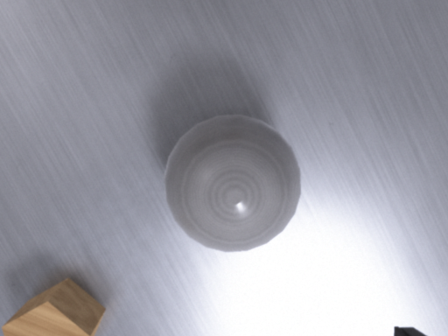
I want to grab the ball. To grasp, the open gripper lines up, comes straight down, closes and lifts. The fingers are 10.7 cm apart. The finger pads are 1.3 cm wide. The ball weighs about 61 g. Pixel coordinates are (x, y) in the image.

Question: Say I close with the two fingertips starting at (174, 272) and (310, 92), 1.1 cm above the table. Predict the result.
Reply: It's held firmly, and lifts cleanly.
